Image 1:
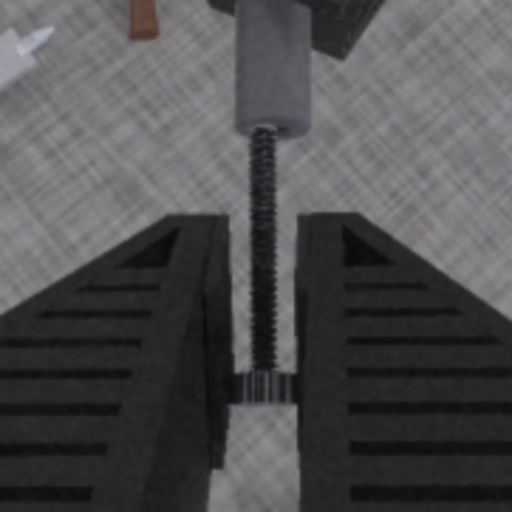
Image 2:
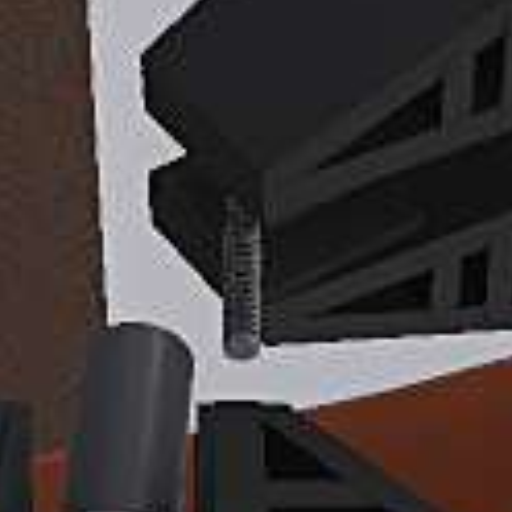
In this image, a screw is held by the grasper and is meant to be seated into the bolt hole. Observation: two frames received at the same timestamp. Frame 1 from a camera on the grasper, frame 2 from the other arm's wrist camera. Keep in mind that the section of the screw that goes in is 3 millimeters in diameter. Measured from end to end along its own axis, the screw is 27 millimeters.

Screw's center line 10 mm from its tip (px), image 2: x=243, y=255
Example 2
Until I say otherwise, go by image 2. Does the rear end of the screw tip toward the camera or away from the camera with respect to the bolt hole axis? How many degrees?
0°
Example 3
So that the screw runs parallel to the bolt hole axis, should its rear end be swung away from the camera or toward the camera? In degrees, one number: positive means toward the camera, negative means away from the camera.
0
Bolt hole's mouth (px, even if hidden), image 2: x=137, y=357
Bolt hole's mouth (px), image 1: x=272, y=131
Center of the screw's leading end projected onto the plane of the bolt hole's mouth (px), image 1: x=263, y=112
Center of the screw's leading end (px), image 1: x=262, y=128
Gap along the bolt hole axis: 0.17 cm
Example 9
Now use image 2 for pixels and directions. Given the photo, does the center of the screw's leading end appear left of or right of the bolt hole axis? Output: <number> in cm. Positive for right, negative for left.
0.76
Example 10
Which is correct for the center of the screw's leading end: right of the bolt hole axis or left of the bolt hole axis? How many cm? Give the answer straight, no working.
Right, 0.76 cm
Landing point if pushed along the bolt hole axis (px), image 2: x=240, y=366
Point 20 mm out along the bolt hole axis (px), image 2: x=159, y=176
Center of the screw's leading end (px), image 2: x=241, y=349
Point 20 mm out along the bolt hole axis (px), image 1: x=272, y=323
